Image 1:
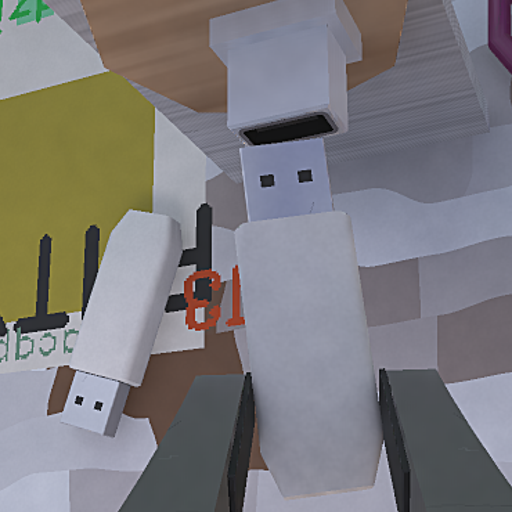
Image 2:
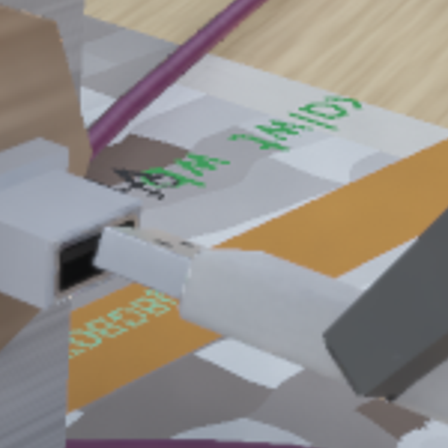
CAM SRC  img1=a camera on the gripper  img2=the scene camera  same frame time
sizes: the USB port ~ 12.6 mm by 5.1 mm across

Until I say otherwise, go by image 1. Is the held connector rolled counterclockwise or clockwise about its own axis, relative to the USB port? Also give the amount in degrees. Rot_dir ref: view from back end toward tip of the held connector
Clockwise, 20°

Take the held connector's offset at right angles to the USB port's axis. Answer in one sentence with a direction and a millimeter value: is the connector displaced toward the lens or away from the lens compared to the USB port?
It is displaced 2.2 mm toward the lens.

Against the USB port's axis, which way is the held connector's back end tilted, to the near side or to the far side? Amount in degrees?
Far side, 1°
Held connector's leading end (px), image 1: (281, 149)
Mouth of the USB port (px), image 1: (288, 131)
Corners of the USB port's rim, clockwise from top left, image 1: (241, 131), (322, 113), (334, 130), (256, 147)
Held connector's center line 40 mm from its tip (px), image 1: (319, 422)
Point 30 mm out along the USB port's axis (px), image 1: (291, 326)
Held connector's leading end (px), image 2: (125, 246)
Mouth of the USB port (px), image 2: (96, 255)
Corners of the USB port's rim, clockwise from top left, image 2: (59, 250), (134, 217), (131, 259), (57, 293)
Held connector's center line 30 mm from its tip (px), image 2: (366, 340)
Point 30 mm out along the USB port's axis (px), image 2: (319, 342)
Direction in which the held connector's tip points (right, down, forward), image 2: [-0.80, -0.30, 0.51]
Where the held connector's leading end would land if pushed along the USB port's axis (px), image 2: (96, 235)
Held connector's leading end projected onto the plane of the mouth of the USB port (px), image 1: (281, 123)

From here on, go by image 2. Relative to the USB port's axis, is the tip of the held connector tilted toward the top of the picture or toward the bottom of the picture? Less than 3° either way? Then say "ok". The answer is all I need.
ok

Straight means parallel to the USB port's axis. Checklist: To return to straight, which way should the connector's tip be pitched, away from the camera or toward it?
The tip should be pitched 6° away from the camera.

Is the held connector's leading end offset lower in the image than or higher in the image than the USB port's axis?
Higher

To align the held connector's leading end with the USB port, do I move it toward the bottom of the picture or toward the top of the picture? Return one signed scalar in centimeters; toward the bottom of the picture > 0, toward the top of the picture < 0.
0.20
